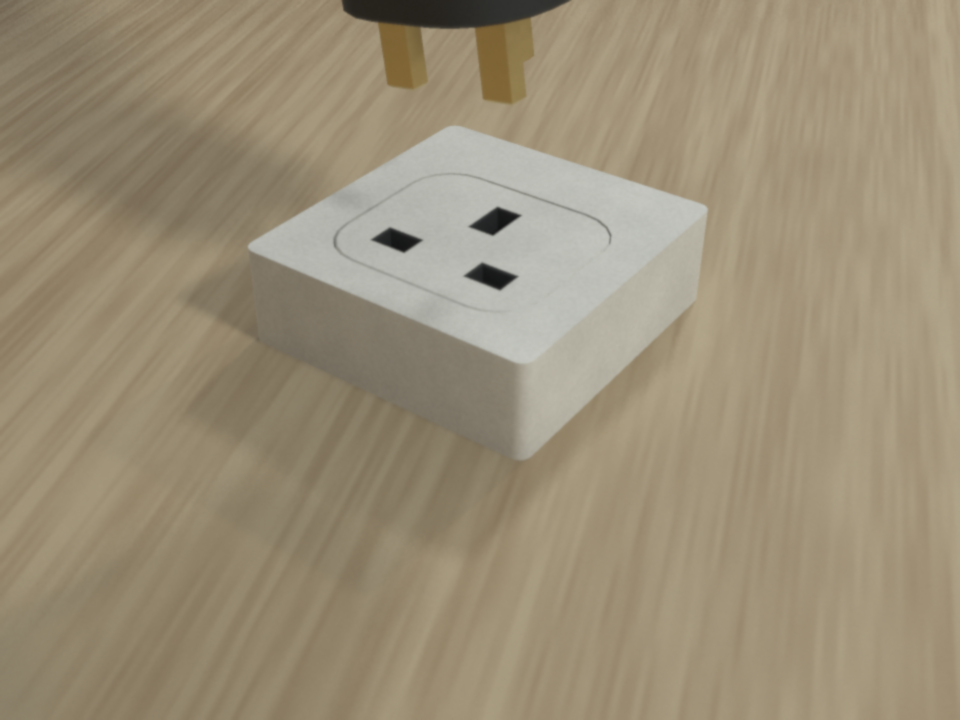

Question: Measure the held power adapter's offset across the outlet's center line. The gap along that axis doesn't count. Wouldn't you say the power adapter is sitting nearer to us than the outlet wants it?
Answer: No
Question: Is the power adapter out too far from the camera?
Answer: Yes
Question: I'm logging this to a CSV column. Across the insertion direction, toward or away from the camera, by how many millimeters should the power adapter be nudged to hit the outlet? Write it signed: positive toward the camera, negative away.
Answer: 4.3
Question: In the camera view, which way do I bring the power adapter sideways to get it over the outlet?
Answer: To the left
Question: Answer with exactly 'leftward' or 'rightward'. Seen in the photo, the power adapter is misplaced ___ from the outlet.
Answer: rightward
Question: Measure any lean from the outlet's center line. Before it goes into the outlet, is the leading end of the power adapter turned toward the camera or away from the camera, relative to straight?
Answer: toward
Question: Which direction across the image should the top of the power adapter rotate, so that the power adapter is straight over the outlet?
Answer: Right
